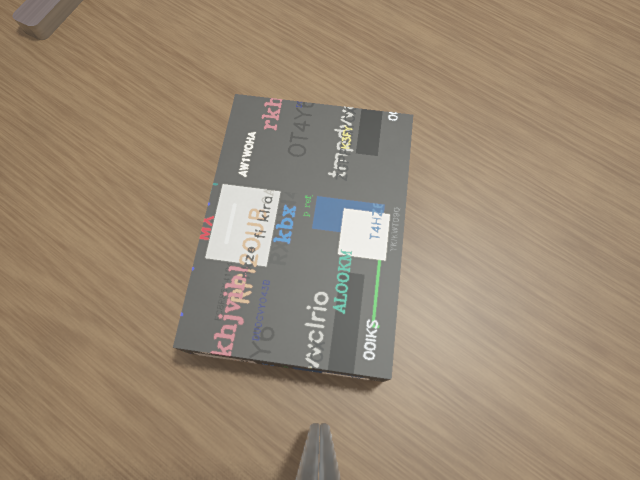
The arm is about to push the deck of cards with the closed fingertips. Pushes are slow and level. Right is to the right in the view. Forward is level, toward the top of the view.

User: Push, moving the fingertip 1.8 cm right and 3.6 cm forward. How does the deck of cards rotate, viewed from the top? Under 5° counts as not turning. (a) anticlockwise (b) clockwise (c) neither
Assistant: a

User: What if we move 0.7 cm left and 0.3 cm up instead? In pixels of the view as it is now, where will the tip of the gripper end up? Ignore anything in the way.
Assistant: (296, 429)
